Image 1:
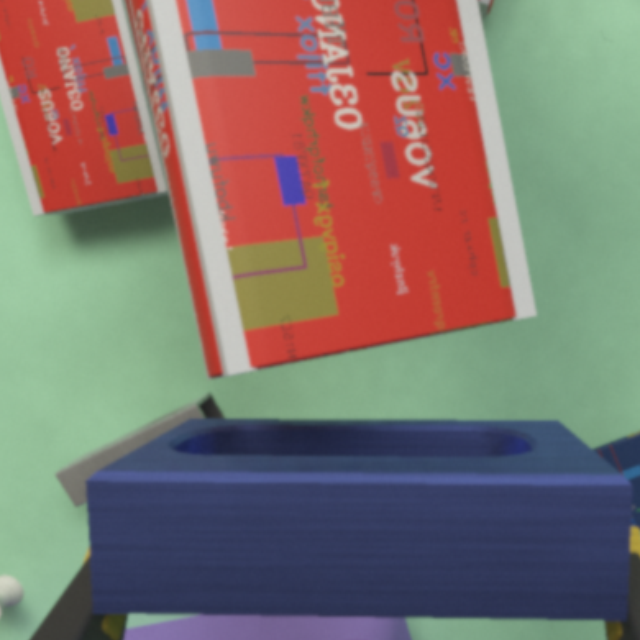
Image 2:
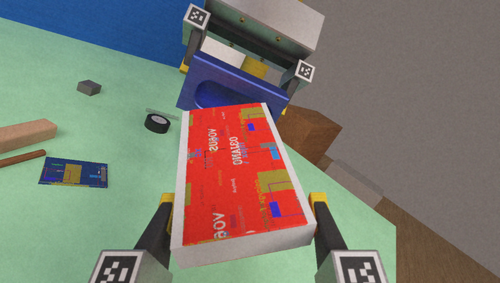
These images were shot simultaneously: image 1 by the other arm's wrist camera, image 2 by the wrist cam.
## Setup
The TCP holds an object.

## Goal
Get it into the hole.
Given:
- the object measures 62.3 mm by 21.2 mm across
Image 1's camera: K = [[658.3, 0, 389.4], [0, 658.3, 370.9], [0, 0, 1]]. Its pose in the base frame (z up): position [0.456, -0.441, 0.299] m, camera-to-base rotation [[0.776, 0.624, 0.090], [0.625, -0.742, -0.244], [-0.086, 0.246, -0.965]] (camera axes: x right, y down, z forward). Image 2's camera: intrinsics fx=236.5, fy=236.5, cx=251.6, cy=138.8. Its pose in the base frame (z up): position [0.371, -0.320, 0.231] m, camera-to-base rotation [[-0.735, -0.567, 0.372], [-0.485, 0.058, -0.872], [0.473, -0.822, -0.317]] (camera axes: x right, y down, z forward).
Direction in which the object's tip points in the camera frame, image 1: [0.19, 0.98, 0.04]
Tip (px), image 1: (375, 347)
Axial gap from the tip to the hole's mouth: 17.0 mm
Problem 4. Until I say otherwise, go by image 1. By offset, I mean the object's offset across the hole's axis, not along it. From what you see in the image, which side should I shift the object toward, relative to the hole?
The left
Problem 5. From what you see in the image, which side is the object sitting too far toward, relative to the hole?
The right
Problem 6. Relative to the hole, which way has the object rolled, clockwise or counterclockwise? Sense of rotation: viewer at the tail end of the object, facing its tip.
Counterclockwise
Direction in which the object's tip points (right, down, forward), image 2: [-0.17, -0.63, 0.76]
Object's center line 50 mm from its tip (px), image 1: (323, 85)
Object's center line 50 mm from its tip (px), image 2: (234, 163)
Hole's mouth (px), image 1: (353, 438)
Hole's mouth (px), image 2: (234, 106)
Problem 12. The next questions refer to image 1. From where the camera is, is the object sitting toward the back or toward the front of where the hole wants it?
back
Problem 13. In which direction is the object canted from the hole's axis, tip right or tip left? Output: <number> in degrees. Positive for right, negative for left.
11
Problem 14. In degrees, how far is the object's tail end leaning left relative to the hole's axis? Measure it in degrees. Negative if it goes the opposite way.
11
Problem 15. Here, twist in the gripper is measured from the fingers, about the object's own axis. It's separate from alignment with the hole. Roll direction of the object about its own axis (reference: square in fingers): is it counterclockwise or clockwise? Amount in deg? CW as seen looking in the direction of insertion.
0°
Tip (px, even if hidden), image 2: (226, 117)
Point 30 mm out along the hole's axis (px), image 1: (352, 277)
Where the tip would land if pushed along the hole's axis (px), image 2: (228, 108)
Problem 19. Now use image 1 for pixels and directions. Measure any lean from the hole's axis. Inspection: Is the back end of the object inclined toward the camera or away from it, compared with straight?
The back end is inclined 5° away from the camera.
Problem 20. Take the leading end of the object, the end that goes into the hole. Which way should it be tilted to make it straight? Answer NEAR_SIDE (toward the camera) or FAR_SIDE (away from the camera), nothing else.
FAR_SIDE
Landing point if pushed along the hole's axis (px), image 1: (375, 434)
